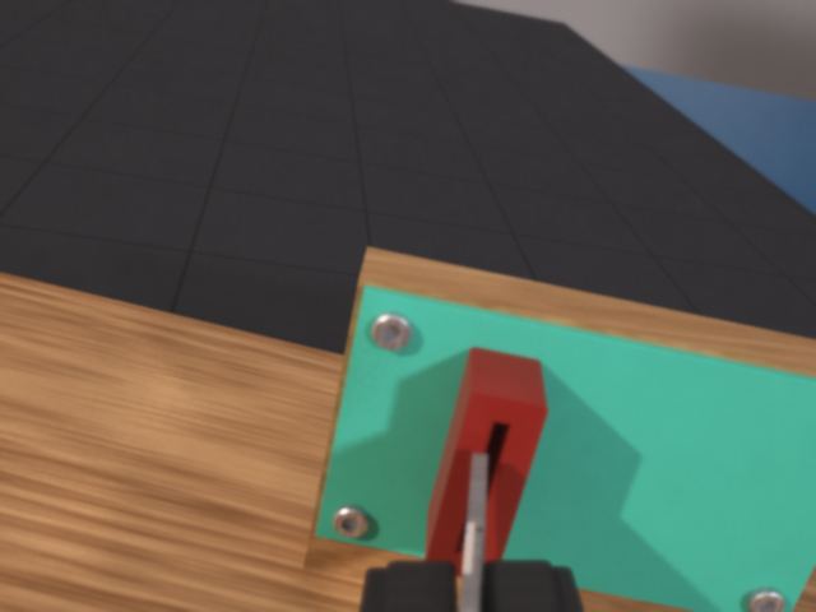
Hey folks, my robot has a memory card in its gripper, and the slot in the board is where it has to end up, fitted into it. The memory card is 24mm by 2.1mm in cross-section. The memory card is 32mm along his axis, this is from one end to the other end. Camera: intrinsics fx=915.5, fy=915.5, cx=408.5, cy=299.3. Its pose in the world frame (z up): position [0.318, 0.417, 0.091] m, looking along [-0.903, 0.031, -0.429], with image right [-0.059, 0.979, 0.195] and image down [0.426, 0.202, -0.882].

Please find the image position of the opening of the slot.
[483, 493]
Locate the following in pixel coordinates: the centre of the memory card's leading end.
[478, 522]
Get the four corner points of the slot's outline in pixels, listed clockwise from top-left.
[494, 424], [511, 427], [472, 556], [457, 553]
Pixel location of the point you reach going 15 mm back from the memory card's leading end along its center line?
[473, 591]
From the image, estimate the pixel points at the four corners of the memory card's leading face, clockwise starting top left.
[472, 452], [487, 453], [483, 587], [470, 586]
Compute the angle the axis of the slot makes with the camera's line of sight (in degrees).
37°
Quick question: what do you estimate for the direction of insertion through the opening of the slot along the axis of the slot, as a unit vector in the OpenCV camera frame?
[0.06, -0.43, 0.90]
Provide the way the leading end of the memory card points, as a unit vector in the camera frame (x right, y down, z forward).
[0.11, -0.39, 0.91]
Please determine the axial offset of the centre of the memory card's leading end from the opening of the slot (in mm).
3.0 mm
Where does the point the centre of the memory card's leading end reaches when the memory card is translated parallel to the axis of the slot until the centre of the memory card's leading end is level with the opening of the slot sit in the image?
[478, 509]
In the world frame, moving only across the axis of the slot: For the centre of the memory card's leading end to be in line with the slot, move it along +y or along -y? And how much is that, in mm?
0.0 mm
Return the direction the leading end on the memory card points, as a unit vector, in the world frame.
[-1.00, 0.06, -0.02]
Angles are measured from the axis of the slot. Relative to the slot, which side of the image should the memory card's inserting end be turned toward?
Left
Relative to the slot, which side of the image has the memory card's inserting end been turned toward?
Right
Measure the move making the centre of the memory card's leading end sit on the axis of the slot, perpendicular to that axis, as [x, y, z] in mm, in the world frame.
[0.0, 0.0, 3.2]
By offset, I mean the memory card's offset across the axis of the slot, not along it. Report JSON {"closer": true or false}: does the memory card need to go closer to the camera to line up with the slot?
{"closer": true}
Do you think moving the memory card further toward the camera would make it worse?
No
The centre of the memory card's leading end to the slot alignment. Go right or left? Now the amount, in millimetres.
right, 0.8 mm
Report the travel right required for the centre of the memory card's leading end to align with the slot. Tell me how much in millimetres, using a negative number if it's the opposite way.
0.8
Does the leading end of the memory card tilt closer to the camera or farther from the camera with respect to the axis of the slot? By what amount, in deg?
farther, 2°
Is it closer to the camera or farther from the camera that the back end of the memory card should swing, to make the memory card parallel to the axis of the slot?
farther
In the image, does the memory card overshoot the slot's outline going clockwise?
No.
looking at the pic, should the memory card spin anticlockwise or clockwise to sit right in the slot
clockwise
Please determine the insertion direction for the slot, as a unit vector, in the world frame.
[-1.00, 0.00, 0.00]
